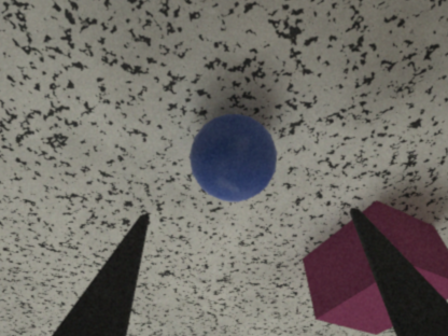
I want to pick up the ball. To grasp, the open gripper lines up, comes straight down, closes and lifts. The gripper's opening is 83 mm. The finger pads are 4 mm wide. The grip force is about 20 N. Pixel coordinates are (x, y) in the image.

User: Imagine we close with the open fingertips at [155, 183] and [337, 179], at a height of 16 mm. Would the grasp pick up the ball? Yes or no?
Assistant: No
